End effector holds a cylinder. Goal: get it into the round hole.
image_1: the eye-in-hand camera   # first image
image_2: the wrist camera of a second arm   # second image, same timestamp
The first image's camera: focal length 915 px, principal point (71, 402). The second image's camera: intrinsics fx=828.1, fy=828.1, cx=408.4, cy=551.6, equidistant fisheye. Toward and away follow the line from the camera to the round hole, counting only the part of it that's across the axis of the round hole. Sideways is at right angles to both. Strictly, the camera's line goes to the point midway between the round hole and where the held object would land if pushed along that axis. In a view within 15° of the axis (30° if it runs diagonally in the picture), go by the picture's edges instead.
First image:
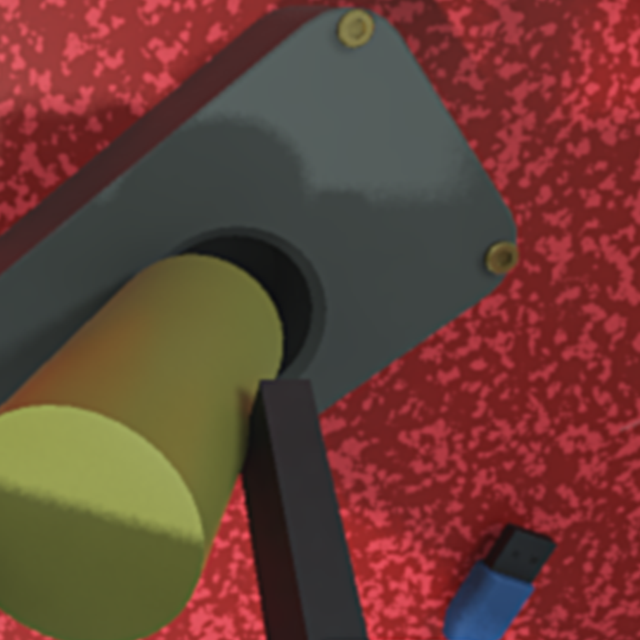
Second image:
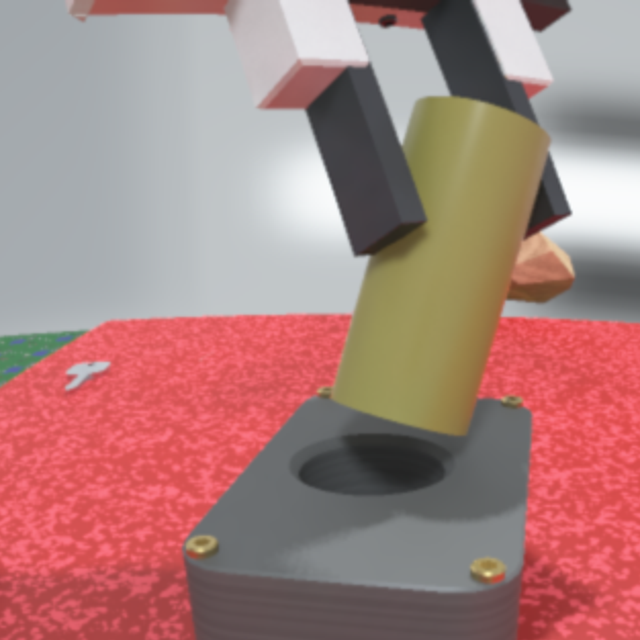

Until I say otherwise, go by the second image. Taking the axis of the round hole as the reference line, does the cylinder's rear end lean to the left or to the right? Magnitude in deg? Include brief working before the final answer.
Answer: Tip at (398, 415)
50 mm back along its center line: (462, 190)
If it were straight, that would be at (398, 177)
The difference has a component of 67.2 px to the right
At about 4.95 px/mm, that's 67.2 / 4.95 = 13.6 mm
Its rear end leans asin(13.6 / 50) = 16° that way, so its tip points to the left
Answer: 16° right

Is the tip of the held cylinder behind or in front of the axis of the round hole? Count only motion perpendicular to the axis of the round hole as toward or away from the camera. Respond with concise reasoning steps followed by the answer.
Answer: The second image: tip at (398, 415), round hole at (371, 461)
The first image: tip at (193, 340), round hole at (229, 322)
Let g be the gap along the axis, d the offset away from the second image's camera, and s the offset to the right in the second image
s ≈ 5.7 mm
In the second image it looks 9.7 mm out along the axis: 0.93 g + 0.37 d - 0.01 s = 9.7
In the first image it looks -6.8 mm across the axis (right is positive): -0.95 d - 0.31 s = -6.8
Solving: g = 8.4 mm, d = 5.3 mm
Answer: behind

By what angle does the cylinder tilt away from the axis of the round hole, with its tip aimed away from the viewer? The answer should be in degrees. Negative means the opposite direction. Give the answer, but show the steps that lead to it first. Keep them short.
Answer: If it were straight, the cylinder would be seen about 71° from end-on
It's seen about 85° from end-on
Its rear end leans 85 - 71 = 14° away from the viewer, so its tip points toward the viewer
Answer: -14

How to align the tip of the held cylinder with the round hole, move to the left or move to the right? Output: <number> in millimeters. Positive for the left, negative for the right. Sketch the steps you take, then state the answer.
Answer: Tip at (398, 415), round hole at (371, 461)
Gap along the axis ≈ 8.4 mm
Pushed straight in, it lands at (398, 452)
Its miss has a component of 26.9 px to the right
Scale that way ≈ 4.7 px/mm
Offset = 26.9 / 4.7 = 5.7 mm
Answer: 5.7
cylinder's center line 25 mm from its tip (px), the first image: (158, 394)
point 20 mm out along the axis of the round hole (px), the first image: (253, 362)
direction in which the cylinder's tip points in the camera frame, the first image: [0.32, -0.38, 0.87]
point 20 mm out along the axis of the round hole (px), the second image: (370, 369)
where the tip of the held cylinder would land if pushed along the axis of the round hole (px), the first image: (186, 325)

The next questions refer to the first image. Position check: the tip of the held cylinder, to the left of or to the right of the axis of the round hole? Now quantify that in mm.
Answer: 7.0 mm left

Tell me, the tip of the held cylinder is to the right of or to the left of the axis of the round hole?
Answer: left
